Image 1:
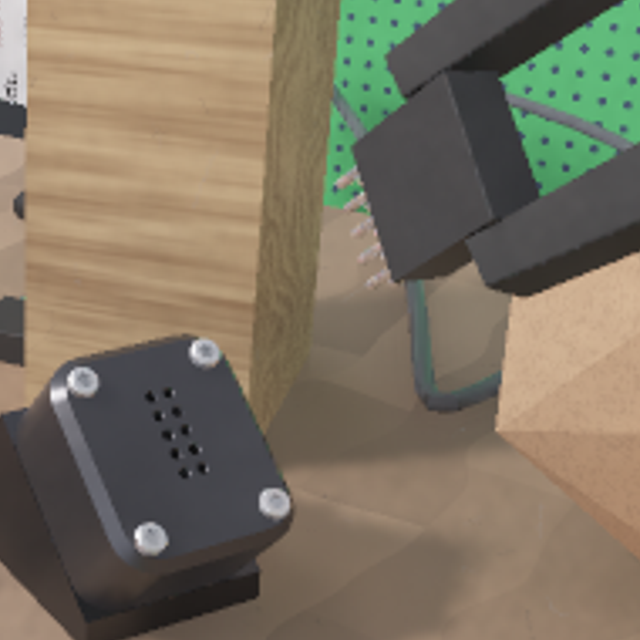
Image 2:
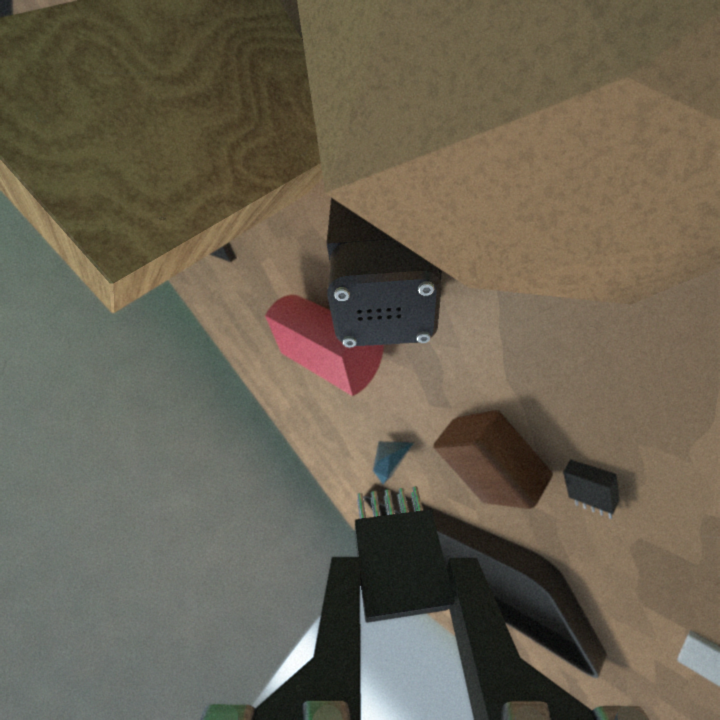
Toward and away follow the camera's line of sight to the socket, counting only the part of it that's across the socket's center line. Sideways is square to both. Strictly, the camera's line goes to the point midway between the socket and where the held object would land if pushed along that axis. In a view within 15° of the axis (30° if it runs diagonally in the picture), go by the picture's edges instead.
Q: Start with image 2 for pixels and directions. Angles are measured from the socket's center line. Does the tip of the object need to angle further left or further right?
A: Further right
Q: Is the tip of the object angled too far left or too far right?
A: Too far left
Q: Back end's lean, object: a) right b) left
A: a
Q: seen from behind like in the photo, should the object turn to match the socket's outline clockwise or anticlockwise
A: anticlockwise
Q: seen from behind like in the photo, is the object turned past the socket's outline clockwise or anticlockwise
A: clockwise
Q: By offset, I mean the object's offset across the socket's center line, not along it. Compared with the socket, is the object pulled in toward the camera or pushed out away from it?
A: Pushed out
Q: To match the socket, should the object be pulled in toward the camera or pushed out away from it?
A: Pulled in
